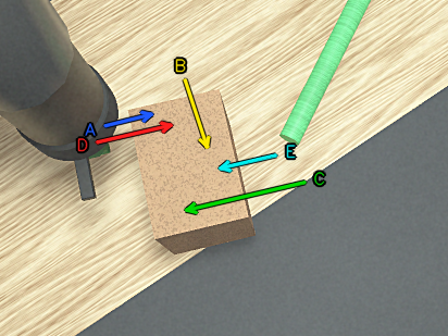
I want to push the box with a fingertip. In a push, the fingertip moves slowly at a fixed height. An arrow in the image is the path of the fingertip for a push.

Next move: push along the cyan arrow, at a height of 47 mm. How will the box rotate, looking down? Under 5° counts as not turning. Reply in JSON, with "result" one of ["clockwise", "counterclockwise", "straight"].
{"result": "straight"}
